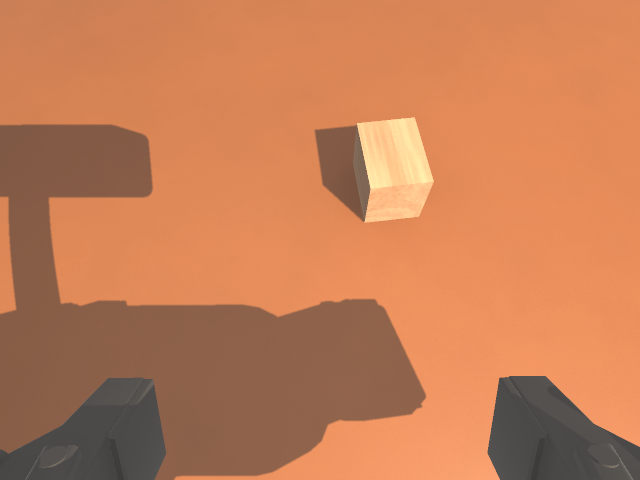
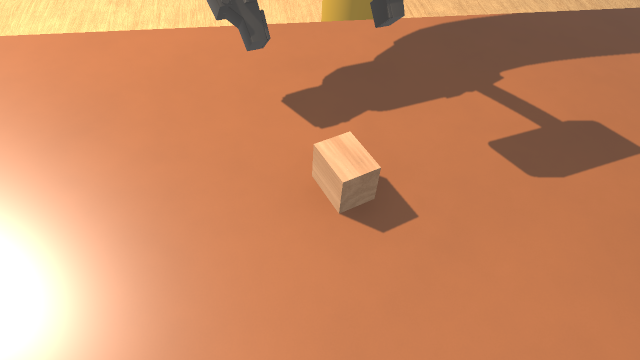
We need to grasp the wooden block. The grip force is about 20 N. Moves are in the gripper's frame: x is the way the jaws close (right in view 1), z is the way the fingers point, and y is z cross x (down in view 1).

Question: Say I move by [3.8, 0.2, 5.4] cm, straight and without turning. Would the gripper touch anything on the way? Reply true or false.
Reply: true

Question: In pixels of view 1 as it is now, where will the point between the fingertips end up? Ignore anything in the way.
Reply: [423, 314]

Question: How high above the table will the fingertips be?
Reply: 0.3 cm
